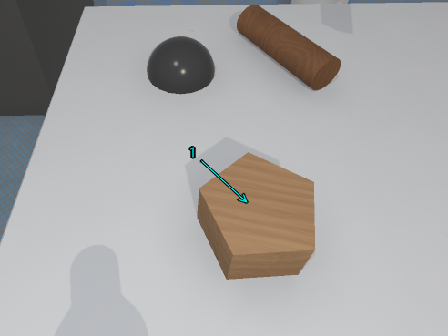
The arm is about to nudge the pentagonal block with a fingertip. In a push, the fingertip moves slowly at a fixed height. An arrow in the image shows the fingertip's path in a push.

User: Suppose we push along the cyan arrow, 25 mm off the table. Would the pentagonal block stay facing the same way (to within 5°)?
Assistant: Yes
